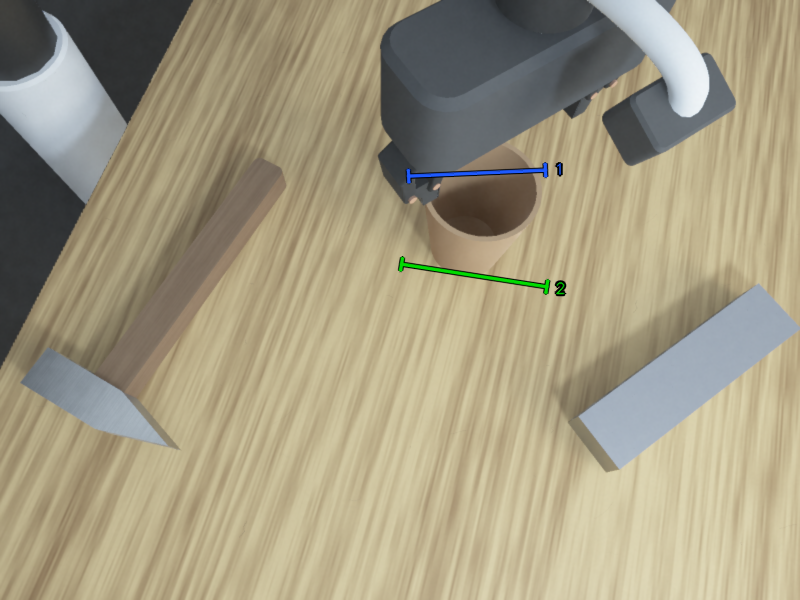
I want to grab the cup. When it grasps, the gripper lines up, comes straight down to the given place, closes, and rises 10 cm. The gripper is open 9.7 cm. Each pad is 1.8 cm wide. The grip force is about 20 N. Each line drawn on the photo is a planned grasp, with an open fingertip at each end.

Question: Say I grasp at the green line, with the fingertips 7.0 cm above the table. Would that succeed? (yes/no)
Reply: no
